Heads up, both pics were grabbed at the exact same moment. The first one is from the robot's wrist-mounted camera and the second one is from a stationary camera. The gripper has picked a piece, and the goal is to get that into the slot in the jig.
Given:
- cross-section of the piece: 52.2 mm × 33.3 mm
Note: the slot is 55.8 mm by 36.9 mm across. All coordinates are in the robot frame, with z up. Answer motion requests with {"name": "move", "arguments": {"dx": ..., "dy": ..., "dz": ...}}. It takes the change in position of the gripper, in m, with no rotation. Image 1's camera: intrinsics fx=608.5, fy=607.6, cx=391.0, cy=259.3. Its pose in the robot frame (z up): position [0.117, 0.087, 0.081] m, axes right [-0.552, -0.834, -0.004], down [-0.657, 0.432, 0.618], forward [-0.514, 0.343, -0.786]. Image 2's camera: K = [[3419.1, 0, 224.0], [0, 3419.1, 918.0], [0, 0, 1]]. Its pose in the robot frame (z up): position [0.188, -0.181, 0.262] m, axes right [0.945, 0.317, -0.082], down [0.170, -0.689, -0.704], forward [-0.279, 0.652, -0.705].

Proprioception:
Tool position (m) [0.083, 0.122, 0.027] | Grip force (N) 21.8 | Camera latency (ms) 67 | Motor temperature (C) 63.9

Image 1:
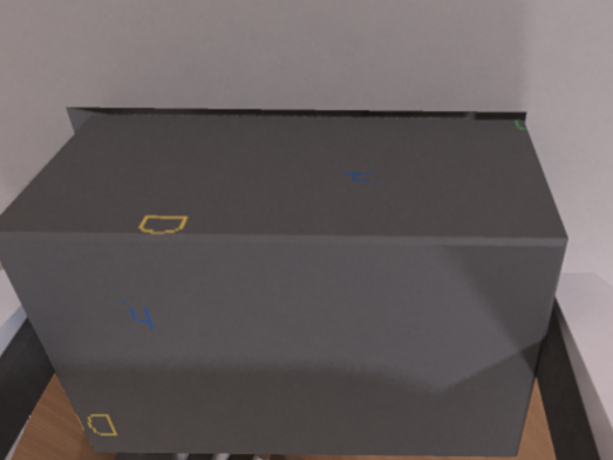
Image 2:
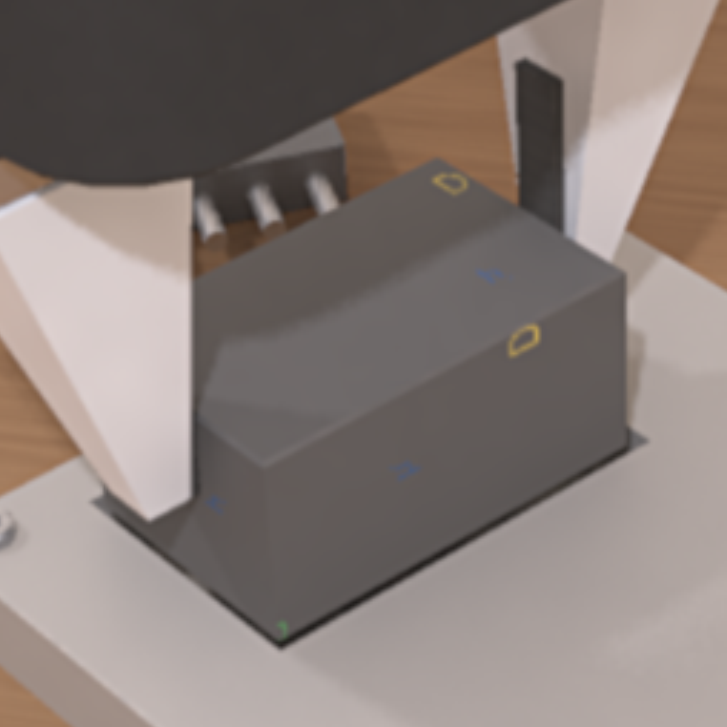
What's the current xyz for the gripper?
[0.083, 0.122, 0.027]
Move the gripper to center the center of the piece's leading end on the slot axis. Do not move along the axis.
{"name": "move", "arguments": {"dx": 0.000, "dy": 0.002, "dz": 0.000}}
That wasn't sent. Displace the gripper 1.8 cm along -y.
{"name": "move", "arguments": {"dx": 0.000, "dy": -0.018, "dz": 0.000}}
